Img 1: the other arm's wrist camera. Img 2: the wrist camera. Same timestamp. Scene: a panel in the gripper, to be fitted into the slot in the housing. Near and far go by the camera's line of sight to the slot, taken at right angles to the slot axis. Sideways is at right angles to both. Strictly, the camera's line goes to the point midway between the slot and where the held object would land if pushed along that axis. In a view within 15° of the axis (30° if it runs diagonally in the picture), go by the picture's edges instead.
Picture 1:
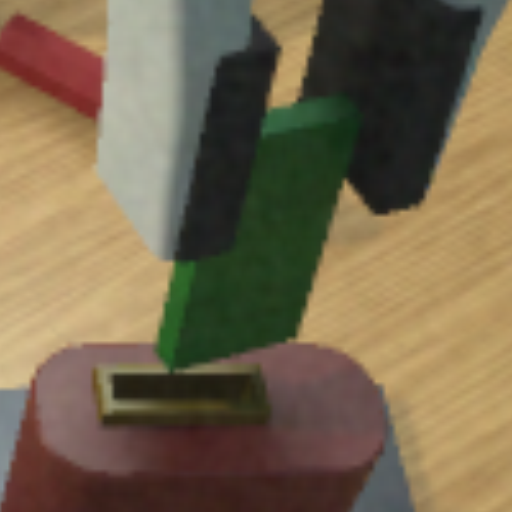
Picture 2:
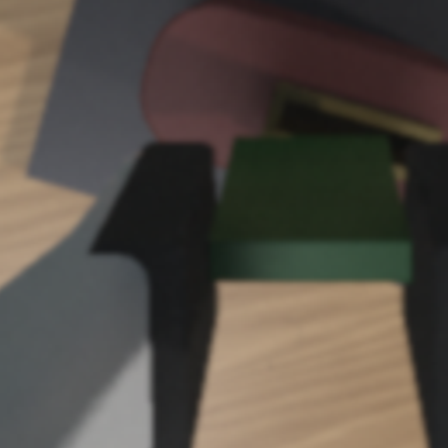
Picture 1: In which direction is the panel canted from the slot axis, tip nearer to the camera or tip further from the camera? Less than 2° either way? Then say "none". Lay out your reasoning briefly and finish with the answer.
Tip at (226, 345)
50 mm back along its center line: (285, 118)
If it were straight, that would be at (300, 142)
The difference has a component of 18.8 px further from the camera
At about 4.7 px/mm, that's 18.8 / 4.7 = 4.0 mm
Its back end leans asin(4.0 / 50) = 5° that way, so its tip points nearer to the camera
So: nearer
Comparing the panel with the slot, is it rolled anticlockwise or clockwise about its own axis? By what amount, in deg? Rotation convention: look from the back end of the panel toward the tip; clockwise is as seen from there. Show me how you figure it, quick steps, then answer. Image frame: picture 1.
Across its tip, its midline runs from (161, 362) to (288, 328)
Matched to the slot, that would run from (154, 346) to (296, 344)
So it's rolled about 17° anticlockwise
So: anticlockwise, 17°
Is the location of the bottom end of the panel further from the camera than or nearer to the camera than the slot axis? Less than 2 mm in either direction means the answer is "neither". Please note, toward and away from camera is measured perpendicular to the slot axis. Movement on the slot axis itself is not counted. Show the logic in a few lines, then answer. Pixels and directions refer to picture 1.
Tip at (226, 345), slot at (184, 387)
Gap along the axis ≈ 7.0 mm
Pushed straight in, it lands at (216, 370)
Its miss has a component of 27.5 px further from the camera
Scale that way ≈ 4.68 px/mm
Offset = 27.5 / 4.68 = 5.9 mm
So: further
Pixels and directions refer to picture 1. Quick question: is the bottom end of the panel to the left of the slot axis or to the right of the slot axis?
right
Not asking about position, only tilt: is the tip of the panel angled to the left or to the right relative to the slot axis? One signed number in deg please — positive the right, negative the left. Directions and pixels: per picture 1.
+4
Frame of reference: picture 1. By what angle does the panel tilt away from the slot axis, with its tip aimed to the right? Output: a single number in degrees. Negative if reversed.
+4
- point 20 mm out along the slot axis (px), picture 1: (210, 314)
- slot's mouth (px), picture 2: (351, 135)
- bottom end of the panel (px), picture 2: (310, 151)
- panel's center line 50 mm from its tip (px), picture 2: (310, 262)
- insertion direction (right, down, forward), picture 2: [-0.01, -0.10, 1.00]
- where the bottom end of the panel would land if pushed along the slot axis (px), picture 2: (309, 144)
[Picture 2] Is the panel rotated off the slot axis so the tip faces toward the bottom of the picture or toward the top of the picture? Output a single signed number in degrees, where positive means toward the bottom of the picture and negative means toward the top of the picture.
-6
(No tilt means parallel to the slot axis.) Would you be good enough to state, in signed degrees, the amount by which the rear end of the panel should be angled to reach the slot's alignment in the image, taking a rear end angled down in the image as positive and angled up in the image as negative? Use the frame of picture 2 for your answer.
-6°
